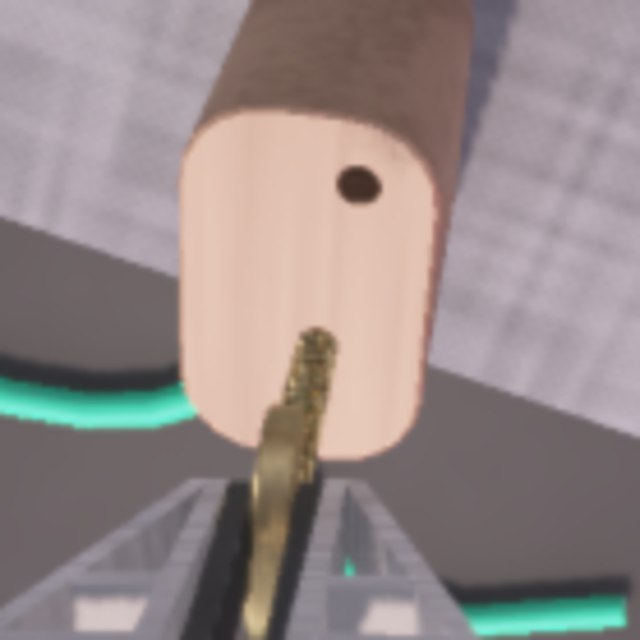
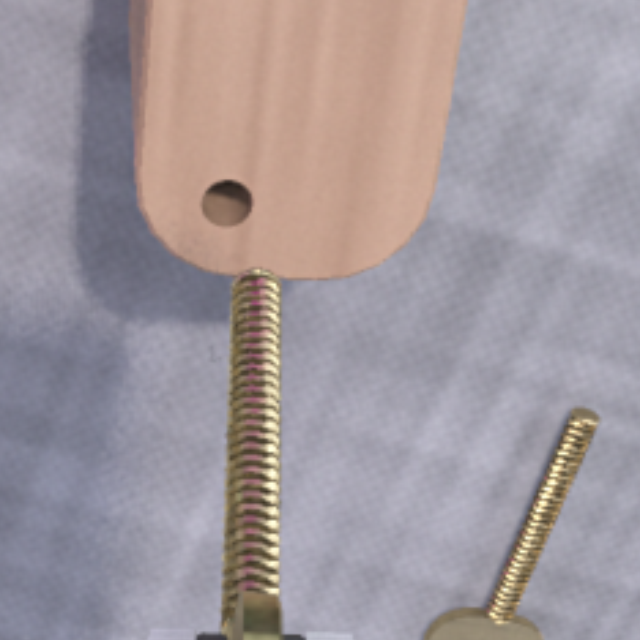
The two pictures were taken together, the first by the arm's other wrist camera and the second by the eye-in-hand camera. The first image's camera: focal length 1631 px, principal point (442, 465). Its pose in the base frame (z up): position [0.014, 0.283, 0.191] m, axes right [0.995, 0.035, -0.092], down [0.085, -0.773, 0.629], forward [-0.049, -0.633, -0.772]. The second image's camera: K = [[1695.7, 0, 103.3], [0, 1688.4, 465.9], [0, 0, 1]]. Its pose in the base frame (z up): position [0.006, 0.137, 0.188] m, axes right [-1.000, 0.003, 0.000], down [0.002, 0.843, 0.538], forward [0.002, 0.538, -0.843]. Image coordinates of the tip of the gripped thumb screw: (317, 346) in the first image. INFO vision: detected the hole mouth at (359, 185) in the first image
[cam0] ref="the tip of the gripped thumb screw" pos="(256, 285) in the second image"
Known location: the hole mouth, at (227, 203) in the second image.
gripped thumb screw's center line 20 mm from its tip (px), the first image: (298, 425)
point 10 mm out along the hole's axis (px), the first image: (345, 236)
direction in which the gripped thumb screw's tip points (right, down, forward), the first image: [0.01, -0.38, 0.92]
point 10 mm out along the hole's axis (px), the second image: (234, 251)
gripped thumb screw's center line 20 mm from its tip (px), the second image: (252, 480)
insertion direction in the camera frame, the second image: [0.00, -0.54, 0.84]
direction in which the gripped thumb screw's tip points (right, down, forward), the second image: [0.07, -0.76, 0.65]
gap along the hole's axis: 2.36 cm
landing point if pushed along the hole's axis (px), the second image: (236, 167)
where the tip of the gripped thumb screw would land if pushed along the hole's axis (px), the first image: (352, 215)

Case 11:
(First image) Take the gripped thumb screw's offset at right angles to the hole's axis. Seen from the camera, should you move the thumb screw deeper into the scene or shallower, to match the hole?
Shallower

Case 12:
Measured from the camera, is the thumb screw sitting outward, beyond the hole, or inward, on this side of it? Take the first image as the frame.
Outward

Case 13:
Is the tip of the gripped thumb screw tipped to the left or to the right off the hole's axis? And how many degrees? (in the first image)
0°

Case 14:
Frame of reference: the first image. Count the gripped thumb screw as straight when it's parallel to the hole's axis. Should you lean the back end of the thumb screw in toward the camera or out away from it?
away

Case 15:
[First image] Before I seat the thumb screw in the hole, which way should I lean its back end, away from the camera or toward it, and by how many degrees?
Away from the camera, by 17 degrees.
